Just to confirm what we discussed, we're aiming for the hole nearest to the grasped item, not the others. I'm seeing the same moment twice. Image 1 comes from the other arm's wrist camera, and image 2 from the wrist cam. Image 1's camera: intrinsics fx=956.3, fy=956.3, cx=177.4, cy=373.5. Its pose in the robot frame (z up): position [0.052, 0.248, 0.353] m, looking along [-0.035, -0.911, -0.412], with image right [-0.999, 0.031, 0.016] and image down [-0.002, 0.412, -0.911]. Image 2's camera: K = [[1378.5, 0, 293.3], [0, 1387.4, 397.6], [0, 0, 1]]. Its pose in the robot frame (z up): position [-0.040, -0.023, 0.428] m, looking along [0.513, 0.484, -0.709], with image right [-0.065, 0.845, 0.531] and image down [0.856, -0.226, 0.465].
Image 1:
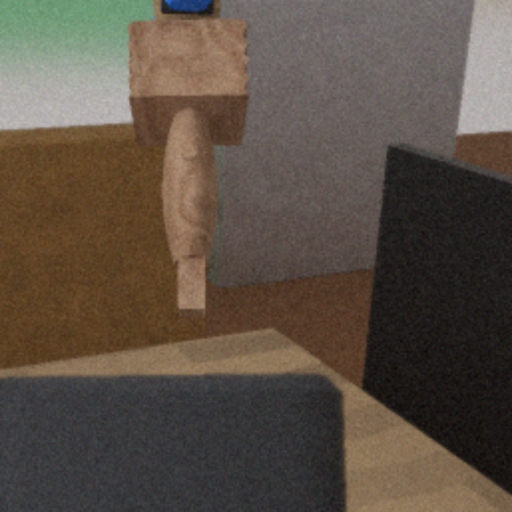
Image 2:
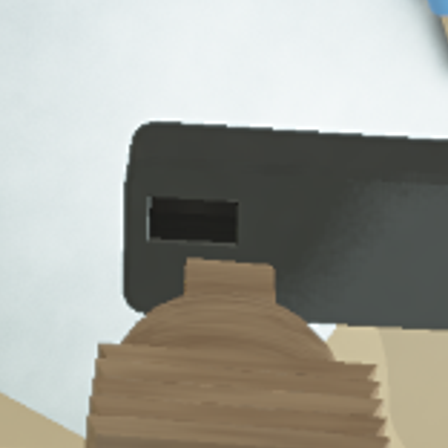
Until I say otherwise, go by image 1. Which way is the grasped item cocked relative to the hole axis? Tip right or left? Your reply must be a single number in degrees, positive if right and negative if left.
0

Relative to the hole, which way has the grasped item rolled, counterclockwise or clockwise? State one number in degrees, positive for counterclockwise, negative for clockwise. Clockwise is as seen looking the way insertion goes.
-2

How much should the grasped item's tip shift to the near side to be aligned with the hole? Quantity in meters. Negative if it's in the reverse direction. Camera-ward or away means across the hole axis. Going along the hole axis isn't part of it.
-0.005

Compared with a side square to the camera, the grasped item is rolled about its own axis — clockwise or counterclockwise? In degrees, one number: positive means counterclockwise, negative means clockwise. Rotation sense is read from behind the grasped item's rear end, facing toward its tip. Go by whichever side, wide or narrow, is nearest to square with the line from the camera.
0
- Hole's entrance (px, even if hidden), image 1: [177, 435]
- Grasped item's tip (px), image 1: [192, 313]
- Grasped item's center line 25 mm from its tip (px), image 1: [190, 194]
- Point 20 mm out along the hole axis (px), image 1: [176, 339]
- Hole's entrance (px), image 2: [193, 221]
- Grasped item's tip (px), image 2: [228, 278]
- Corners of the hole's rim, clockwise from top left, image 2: [150, 197], [237, 203], [235, 244], [149, 239]
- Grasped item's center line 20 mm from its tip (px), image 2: [228, 353]
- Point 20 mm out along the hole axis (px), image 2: [190, 282]
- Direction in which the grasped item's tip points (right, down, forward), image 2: [-0.04, -0.53, 0.85]
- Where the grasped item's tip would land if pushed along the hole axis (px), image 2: [228, 203]
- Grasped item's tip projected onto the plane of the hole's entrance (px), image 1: [194, 434]

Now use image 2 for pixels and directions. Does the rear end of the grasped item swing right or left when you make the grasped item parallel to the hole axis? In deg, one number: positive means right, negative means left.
0

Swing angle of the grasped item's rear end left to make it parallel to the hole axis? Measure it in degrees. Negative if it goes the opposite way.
0
